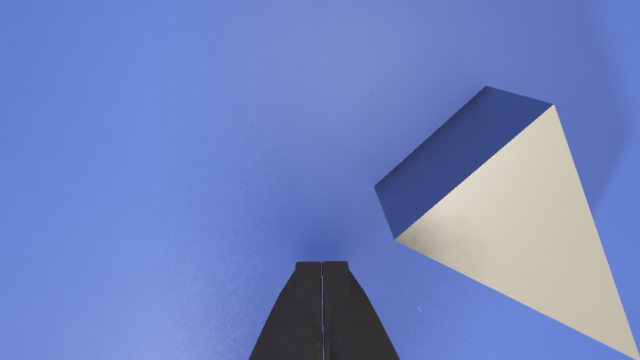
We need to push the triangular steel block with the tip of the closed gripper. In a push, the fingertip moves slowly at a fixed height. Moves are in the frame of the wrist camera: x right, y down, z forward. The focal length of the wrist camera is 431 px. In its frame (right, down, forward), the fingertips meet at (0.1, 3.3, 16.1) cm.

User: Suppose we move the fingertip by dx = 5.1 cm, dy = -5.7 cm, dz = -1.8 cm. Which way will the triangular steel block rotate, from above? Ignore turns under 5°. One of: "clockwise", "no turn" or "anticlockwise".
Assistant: clockwise

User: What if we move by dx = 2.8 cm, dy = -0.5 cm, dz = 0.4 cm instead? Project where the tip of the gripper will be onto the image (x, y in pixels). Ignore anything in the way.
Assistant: (396, 252)

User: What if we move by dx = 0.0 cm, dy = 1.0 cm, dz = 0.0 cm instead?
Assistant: (321, 295)

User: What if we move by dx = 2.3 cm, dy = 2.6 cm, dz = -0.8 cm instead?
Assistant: (385, 345)
